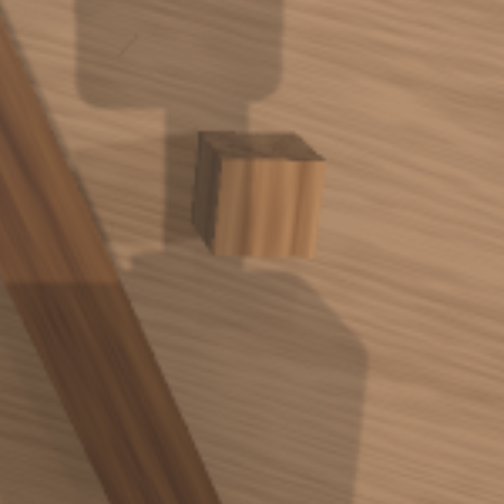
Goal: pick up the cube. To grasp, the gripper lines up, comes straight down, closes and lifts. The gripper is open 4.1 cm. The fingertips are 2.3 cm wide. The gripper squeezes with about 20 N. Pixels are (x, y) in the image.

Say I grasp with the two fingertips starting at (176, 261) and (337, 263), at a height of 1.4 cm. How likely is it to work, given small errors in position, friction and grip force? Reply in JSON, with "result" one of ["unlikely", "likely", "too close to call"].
{"result": "likely"}
